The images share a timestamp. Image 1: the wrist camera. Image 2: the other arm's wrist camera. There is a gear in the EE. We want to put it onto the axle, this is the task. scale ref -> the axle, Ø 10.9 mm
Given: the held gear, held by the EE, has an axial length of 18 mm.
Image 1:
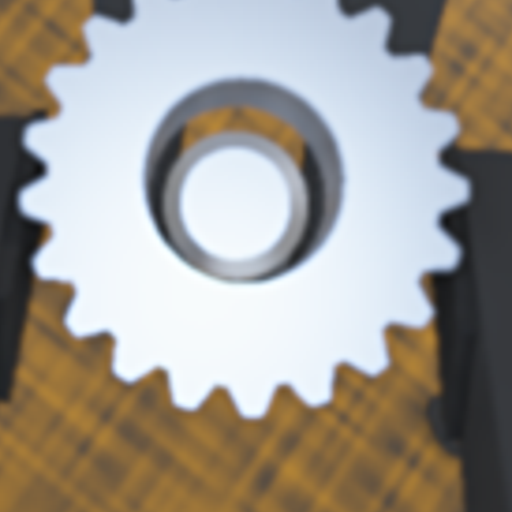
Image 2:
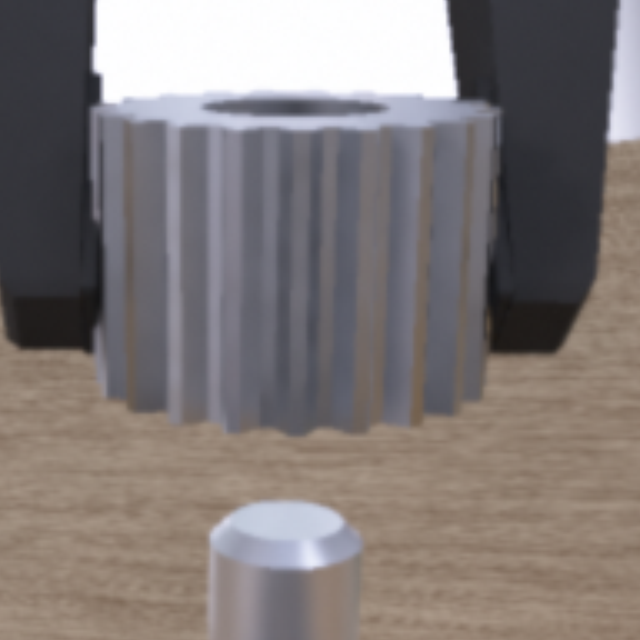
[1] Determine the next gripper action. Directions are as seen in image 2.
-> It's lined up and straight, so guide it straight on.

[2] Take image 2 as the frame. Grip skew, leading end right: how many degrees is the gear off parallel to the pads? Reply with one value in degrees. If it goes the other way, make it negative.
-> 1

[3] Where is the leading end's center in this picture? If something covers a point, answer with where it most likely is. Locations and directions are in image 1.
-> (237, 195)

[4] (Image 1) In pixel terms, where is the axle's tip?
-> (235, 203)

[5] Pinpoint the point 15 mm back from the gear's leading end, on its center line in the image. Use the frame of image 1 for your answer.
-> (241, 182)

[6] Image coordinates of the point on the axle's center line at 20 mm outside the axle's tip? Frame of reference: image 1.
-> (238, 187)

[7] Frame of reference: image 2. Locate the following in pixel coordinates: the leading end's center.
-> (289, 378)

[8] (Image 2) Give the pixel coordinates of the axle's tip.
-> (286, 520)

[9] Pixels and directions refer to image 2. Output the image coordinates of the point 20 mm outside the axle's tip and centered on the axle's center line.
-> (294, 240)

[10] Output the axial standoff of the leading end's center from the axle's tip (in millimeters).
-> 10 mm

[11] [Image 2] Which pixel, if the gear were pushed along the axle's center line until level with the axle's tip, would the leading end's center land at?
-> (286, 520)

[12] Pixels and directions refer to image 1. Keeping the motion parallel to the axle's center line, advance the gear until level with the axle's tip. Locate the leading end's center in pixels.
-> (235, 203)
